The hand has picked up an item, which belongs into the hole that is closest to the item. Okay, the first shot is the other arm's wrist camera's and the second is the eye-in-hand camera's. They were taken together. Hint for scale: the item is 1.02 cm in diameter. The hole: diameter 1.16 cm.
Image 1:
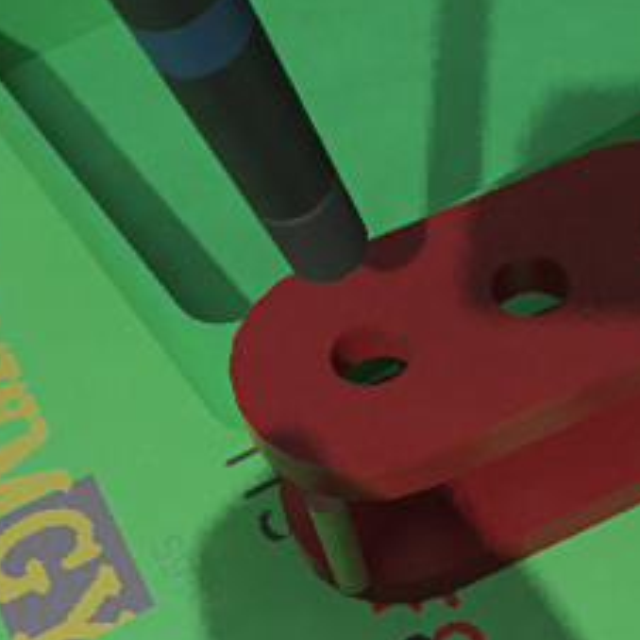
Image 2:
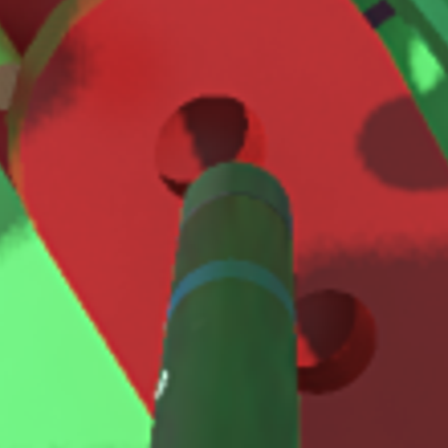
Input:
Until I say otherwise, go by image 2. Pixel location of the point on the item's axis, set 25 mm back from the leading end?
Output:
(233, 282)
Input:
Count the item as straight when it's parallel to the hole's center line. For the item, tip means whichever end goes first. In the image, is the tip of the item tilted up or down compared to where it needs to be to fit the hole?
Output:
down
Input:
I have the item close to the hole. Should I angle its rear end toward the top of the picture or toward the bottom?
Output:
Bottom
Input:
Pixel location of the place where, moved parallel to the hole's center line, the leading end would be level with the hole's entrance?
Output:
(180, 140)
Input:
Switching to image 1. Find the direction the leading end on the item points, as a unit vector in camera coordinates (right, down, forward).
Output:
[0.18, 0.28, 0.94]
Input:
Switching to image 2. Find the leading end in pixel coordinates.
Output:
(237, 213)
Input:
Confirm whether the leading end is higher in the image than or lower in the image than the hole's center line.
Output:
higher
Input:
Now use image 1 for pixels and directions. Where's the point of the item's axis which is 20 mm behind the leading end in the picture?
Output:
(269, 148)
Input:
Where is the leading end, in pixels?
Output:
(329, 249)
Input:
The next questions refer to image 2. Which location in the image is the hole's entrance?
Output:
(211, 150)
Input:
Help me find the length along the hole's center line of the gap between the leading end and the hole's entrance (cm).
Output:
2.27
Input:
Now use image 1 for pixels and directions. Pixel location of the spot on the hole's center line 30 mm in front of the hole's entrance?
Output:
(331, 182)
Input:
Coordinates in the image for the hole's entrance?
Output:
(371, 352)
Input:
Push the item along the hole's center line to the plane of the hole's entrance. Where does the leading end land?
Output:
(360, 370)
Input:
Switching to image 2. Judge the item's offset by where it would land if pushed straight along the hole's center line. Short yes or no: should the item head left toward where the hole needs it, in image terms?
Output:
No
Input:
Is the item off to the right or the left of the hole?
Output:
It's off to the left.
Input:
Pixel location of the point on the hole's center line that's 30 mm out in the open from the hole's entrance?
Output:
(291, 248)
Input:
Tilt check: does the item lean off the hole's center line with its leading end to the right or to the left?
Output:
right
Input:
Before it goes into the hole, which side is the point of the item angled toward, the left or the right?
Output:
It's angled toward the right.
